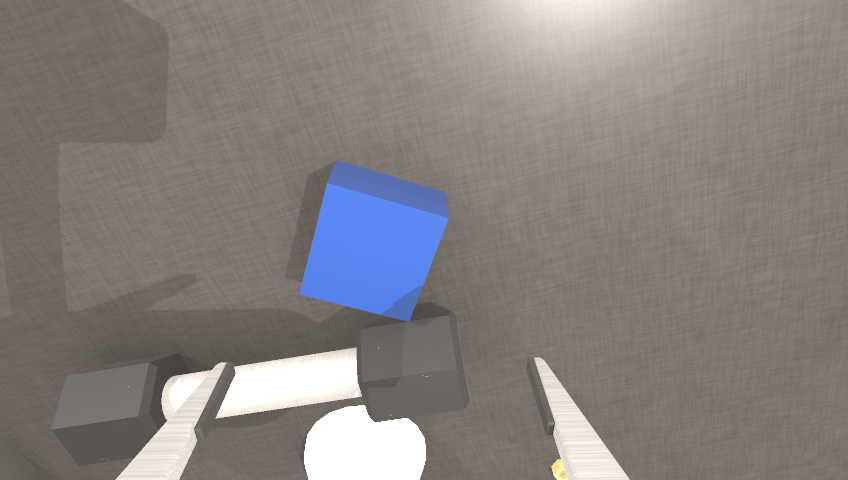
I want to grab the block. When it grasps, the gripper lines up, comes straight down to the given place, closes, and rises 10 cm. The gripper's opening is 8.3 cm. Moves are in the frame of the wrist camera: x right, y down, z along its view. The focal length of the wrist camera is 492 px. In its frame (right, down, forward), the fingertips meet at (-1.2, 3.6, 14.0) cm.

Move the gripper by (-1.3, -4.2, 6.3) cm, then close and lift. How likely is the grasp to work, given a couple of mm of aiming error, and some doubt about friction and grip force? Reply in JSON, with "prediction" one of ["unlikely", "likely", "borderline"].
{"prediction": "borderline"}

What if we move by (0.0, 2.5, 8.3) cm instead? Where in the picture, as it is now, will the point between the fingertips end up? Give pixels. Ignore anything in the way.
(397, 373)

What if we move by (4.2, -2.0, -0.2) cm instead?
(531, 295)

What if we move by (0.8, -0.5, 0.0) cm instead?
(408, 346)

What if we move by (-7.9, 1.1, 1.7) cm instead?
(138, 385)

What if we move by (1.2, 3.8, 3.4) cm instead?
(424, 447)

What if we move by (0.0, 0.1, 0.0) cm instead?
(381, 369)

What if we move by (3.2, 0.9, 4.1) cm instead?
(477, 361)

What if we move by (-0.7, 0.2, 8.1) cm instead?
(382, 324)
